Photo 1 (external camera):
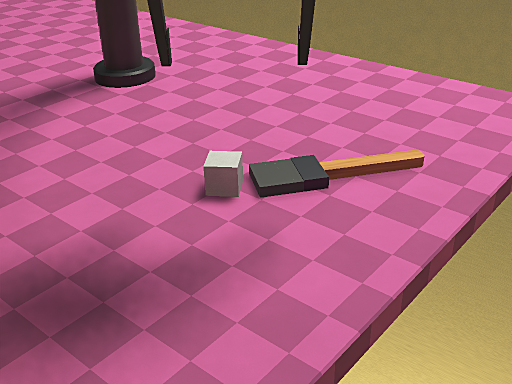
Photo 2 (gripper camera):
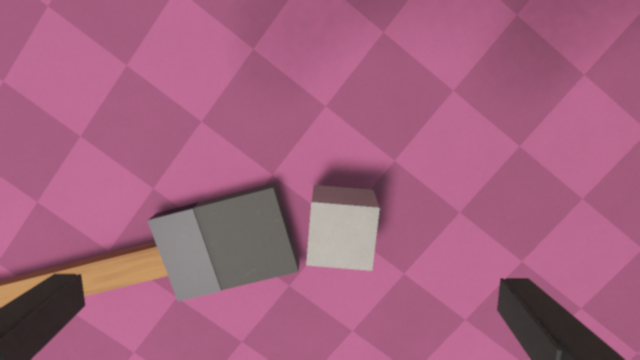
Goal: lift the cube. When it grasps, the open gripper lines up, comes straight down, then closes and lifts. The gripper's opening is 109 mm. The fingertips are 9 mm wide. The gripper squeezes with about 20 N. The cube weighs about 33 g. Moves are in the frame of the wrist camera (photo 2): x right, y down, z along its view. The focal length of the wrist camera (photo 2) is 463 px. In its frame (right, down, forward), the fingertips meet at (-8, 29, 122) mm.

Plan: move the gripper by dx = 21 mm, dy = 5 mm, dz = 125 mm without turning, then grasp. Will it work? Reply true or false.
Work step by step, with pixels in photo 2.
Open fingertips: (241, 243) and (446, 245)
Their height above the table: 18 mm
Way in: clear.
The fingers overlap it by 15 mm from their tips.
Width at the pads: 33 mm
Once gripped, the pads press on it head-on.
Weight: about 33 g
Center of mass: (341, 225), 10 mm horizontally from the middle of where it's gripped
The pads can hold that.
Answer: true

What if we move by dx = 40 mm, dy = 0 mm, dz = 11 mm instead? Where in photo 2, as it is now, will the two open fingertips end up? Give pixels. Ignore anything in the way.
(241, 281) and (624, 284)

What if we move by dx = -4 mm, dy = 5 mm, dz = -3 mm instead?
(62, 312) and (485, 317)
